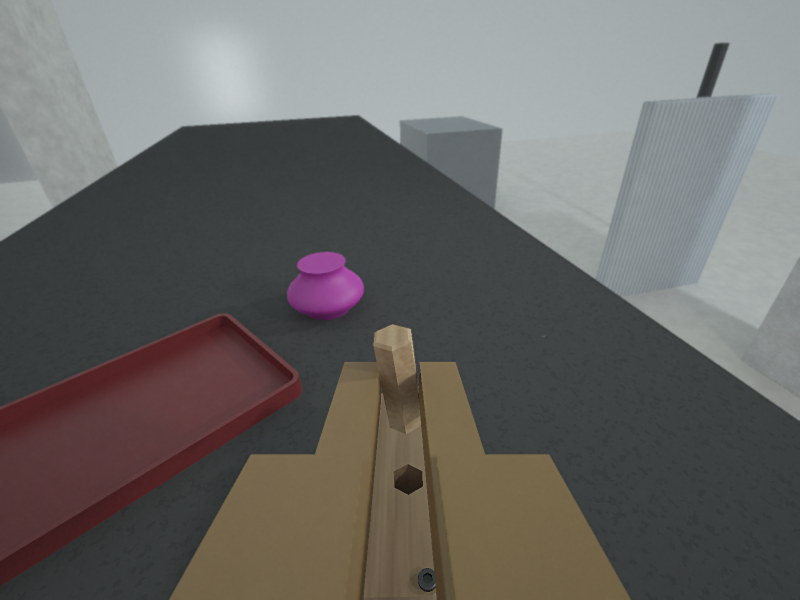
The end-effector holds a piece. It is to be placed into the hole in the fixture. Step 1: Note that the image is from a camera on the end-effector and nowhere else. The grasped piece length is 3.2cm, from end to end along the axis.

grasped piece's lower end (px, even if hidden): [406, 420]
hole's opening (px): [408, 478]
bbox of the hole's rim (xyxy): [393, 464, 422, 493]
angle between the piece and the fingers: 73.8°
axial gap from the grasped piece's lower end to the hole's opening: 28.4 mm
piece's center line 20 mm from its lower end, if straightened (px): [404, 369]
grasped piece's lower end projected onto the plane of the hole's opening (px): [408, 478]
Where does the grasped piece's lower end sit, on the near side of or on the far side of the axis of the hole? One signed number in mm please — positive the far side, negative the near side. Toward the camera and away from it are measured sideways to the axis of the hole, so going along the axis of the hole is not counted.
0.1
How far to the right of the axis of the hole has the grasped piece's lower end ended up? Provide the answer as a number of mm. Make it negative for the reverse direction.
0.0
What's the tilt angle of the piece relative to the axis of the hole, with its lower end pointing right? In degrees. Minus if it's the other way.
5.2
